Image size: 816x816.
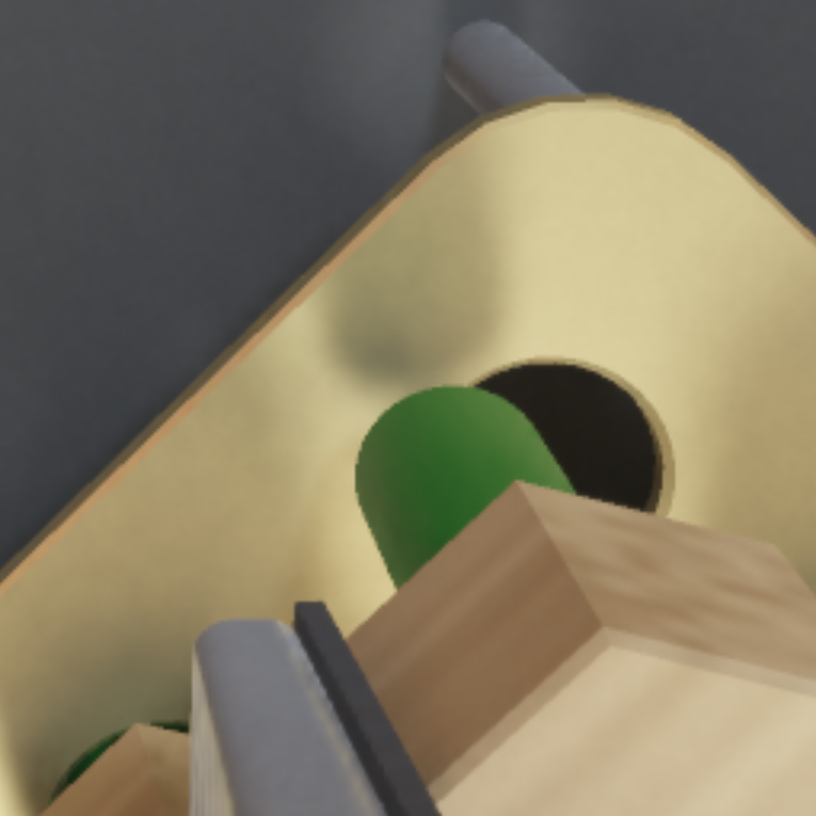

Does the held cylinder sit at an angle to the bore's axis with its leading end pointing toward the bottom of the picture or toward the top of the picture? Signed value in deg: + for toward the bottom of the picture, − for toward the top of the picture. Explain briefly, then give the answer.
Leading end at [451, 477]
30 mm back along its center line: [589, 734]
If it were straight, that would be at [627, 742]
The difference has a component of 6.7 px toward the top of the picture
At about 21.45 px/mm, that's 6.7 / 21.45 = 0.3 mm
Its back end leans asin(0.3 / 30) = 1° that way, so its leading end points toward the bottom of the picture
=> 1
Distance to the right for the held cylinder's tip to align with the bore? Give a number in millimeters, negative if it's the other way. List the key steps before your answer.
Leading end at [451, 477], bore at [545, 480]
Gap along the axis ≈ 6.6 mm
Pushed straight in, it lands at [421, 431]
Its miss has a component of 126.3 px to the left
Scale that way ≈ 17.87 px/mm
Offset = 126.3 / 17.87 = 7.1 mm
=> 7.1
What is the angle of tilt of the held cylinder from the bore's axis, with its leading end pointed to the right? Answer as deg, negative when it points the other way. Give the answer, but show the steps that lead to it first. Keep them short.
Leading end at [451, 477]
30 mm back along its center line: [589, 734]
If it were straight, that would be at [627, 742]
The difference has a component of 37.7 px to the left
At about 22.94 px/mm, that's 37.7 / 22.94 = 1.6 mm
Its back end leans asin(1.6 / 30) = 3° that way, so its leading end points to the right
=> 3
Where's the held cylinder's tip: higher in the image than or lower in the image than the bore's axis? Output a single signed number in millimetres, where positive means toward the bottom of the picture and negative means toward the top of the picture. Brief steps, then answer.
Leading end at [451, 477], bore at [545, 480]
Gap along the axis ≈ 6.6 mm
Pushed straight in, it lands at [421, 431]
Its miss has a component of 47.9 px toward the top of the picture
Scale that way ≈ 16.98 px/mm
Offset = 47.9 / 16.98 = 2.8 mm
=> -2.8
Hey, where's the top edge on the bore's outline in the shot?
[551, 365]
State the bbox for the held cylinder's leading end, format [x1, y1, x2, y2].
[355, 386, 548, 567]
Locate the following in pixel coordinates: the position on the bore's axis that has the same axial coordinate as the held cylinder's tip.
[580, 527]
